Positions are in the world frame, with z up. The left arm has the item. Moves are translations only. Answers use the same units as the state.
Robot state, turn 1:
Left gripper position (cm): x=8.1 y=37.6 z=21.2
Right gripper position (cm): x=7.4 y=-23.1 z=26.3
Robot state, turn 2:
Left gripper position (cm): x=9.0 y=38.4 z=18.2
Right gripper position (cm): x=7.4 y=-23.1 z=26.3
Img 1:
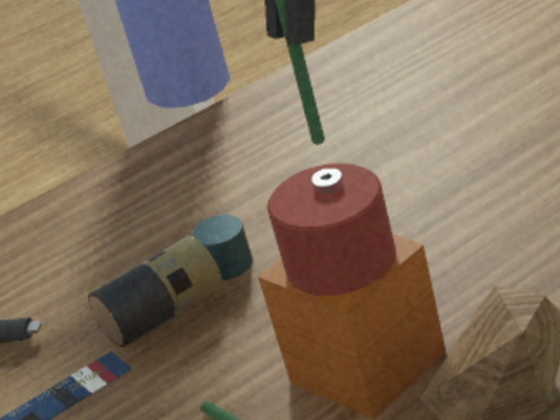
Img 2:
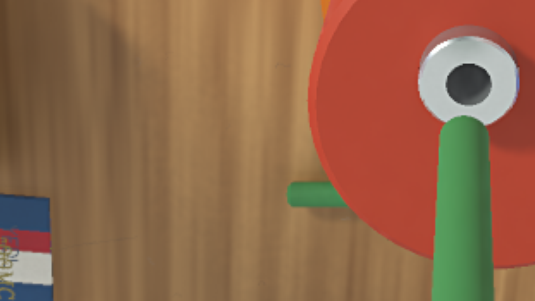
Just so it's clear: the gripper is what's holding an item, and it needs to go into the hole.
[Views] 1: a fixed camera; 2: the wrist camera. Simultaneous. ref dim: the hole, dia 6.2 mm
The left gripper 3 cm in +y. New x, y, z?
x=9.0 y=41.4 z=18.2

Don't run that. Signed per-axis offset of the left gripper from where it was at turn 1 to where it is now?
x=0.9 y=0.8 z=-3.0
